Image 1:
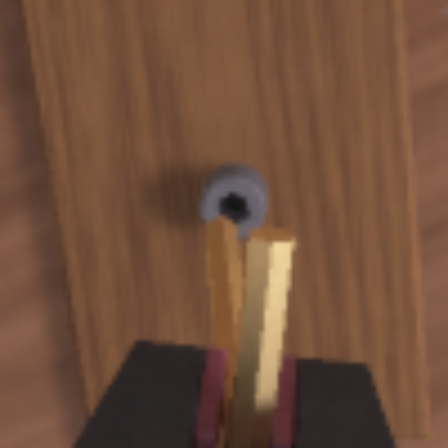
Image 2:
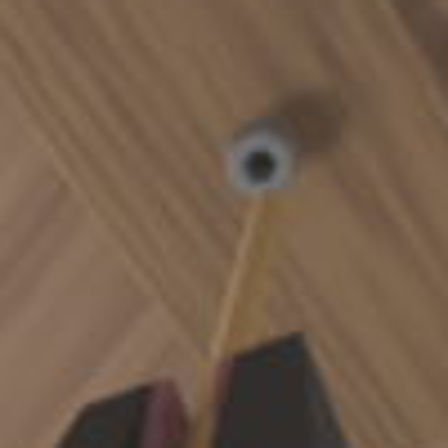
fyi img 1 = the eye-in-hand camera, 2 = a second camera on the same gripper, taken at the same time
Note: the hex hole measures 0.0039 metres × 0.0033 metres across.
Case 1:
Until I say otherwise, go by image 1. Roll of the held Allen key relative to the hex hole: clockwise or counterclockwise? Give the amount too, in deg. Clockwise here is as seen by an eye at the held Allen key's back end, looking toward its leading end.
Hard to tell from this view: probably between 18° clockwise and 16° counterclockwise. I'd look again from closer, or from another side.

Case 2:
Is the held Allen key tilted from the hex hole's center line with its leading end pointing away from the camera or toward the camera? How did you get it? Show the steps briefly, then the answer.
Leading end at (220, 230)
30 mm back along its center line: (232, 342)
If it were straight, that would be at (200, 346)
The difference has a component of 8.5 px toward the camera
At about 10.11 px/mm, that's 8.5 / 10.11 = 0.8 mm
Its back end leans asin(0.8 / 30) = 2° that way, so its leading end points away from the camera
So: away

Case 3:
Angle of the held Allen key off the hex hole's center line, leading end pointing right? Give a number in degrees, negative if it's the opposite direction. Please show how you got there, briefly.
Leading end at (220, 230)
30 mm back along its center line: (232, 342)
If it were straight, that would be at (200, 346)
The difference has a component of 30.9 px right
At about 11.11 px/mm, that's 30.9 / 11.11 = 2.8 mm
Its back end leans asin(2.8 / 30) = 5° that way, so its leading end points left
So: -5
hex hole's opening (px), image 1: (232, 209)
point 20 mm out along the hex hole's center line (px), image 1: (221, 275)
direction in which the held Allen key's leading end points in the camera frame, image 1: [-0.07, -0.41, 0.91]
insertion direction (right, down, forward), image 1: [0.03, -0.43, 0.90]
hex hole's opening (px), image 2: (261, 166)
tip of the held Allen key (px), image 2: (270, 203)
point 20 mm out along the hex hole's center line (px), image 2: (256, 229)
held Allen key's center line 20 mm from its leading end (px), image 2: (249, 284)
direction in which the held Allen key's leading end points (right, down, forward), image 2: [0.11, -0.47, 0.87]
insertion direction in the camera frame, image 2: [0.03, -0.43, 0.90]
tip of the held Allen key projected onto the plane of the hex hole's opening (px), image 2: (271, 172)
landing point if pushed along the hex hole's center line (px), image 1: (226, 199)
